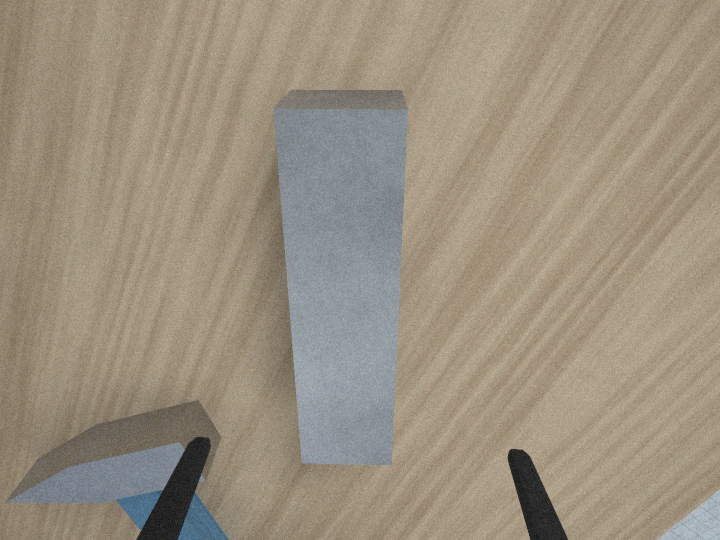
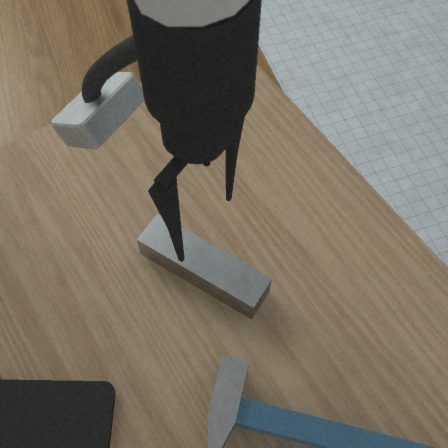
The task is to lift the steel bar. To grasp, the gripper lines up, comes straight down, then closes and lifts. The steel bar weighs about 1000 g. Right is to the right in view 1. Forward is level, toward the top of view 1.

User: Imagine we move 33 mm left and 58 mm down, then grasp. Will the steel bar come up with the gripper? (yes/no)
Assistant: no

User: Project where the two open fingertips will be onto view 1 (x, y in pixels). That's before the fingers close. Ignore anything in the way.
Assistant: [161, 302] and [364, 309]

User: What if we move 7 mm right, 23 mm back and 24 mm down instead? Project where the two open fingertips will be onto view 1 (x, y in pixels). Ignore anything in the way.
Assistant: [270, 435] and [502, 444]

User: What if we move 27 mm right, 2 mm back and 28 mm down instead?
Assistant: [338, 371] and [582, 380]

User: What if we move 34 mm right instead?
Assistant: [360, 445] and [660, 457]

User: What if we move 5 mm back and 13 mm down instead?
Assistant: [228, 417] and [492, 427]

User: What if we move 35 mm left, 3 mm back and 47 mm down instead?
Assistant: [145, 329] and [359, 337]

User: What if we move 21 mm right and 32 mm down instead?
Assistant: [316, 354] and [555, 363]
